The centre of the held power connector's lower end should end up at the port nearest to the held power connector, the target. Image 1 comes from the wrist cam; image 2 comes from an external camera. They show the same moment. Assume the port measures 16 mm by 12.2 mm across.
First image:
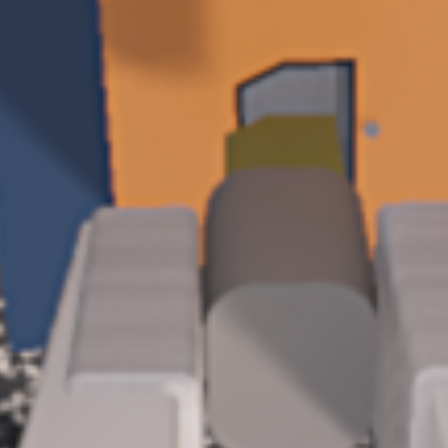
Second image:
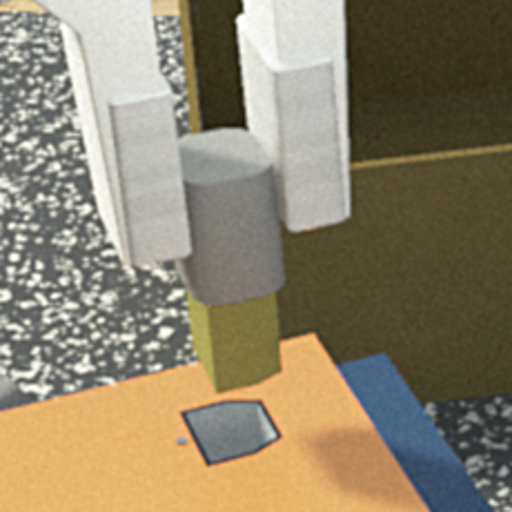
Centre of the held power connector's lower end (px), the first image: x=279, y=178
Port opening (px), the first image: x=296, y=131
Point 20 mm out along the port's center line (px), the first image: x=306, y=207
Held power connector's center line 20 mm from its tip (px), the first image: x=284, y=268
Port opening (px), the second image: x=232, y=428
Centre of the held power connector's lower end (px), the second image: x=239, y=364
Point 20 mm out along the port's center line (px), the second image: x=220, y=327
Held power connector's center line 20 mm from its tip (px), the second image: x=228, y=259
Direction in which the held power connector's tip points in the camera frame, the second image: [0.05, 0.89, 0.45]
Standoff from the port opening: 12.0 mm
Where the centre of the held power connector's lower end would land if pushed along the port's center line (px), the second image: x=246, y=423
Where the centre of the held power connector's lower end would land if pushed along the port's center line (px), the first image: x=274, y=135

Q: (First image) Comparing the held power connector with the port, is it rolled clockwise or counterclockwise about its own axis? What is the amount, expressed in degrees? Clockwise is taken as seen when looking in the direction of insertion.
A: Clockwise, 1 deg

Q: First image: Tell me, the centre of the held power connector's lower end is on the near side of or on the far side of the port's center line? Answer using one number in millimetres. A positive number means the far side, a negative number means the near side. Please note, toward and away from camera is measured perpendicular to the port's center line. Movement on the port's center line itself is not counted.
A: 0.1

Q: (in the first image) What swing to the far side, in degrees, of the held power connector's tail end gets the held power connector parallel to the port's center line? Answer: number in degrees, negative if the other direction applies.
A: -1

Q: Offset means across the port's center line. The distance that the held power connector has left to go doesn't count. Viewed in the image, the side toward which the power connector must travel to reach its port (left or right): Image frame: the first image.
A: Right

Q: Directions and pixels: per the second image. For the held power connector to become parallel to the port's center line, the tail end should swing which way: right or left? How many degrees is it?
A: Left, 1 deg

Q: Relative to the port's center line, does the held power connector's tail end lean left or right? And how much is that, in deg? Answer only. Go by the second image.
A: Right, 1 deg
